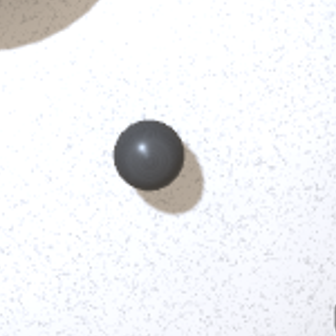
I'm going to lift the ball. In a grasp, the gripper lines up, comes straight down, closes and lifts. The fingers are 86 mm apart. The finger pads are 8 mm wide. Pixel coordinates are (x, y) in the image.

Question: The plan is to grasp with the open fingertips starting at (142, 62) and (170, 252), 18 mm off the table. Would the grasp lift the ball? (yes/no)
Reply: yes
